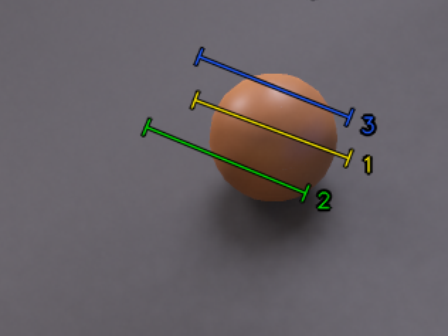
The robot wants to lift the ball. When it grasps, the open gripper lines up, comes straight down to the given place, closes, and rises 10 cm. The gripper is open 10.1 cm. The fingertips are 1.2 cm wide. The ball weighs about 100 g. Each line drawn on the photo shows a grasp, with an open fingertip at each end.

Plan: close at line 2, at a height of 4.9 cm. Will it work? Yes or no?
No
